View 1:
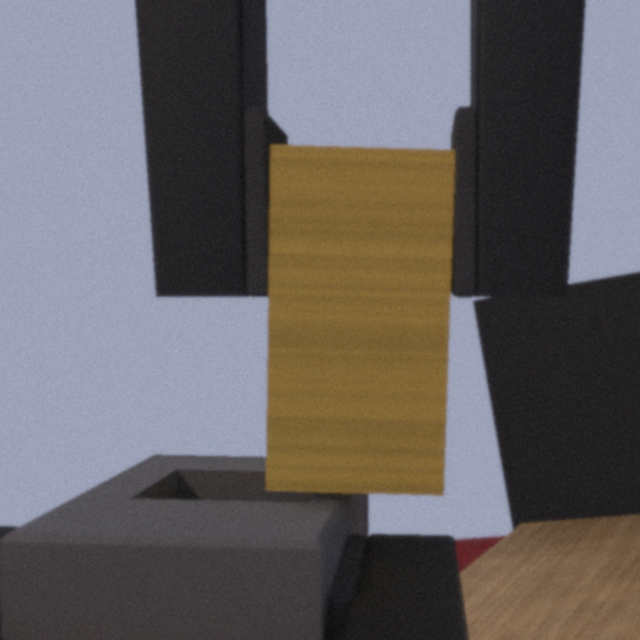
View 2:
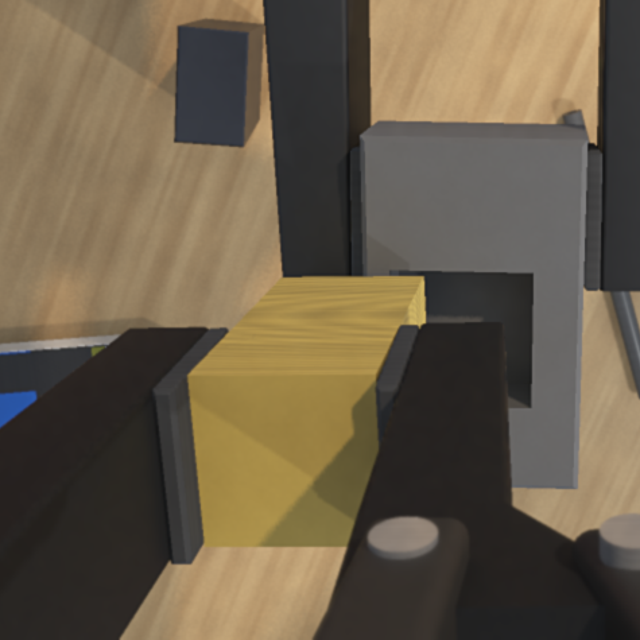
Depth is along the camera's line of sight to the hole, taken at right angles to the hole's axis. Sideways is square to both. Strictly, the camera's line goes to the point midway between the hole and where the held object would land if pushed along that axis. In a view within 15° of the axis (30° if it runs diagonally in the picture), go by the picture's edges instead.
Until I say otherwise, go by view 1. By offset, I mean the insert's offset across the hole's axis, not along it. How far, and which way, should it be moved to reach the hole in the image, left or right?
14.2 mm left
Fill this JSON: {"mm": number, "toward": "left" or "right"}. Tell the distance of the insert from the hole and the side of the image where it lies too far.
{"mm": 14.2, "toward": "right"}
